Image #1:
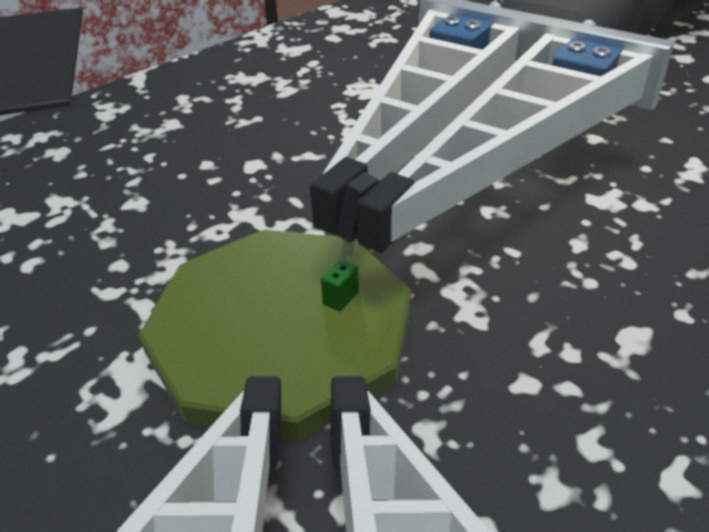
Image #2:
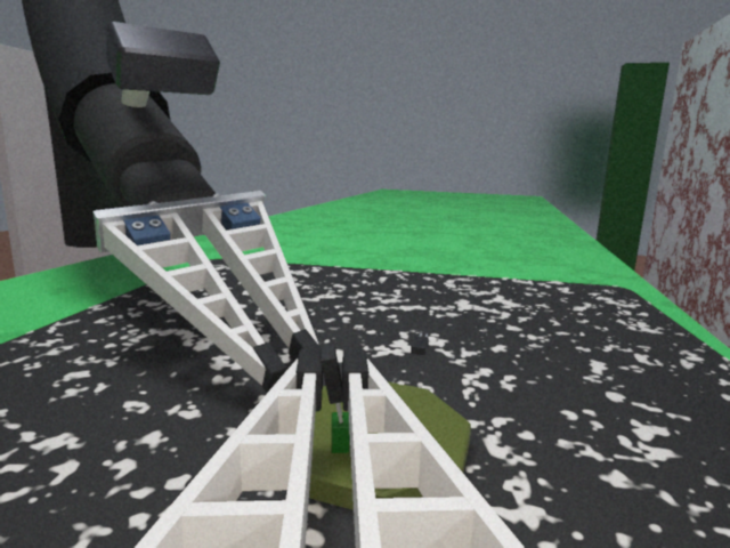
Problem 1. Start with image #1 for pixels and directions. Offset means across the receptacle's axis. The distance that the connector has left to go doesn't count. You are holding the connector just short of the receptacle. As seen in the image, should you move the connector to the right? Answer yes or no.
No
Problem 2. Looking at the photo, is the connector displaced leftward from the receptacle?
No
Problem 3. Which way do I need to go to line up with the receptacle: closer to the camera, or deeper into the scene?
Closer to the camera.
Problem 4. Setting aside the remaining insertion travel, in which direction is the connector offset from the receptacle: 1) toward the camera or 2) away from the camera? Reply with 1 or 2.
2
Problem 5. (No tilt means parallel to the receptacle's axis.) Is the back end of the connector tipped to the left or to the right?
right
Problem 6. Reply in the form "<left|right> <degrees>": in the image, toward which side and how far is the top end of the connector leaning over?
right 12
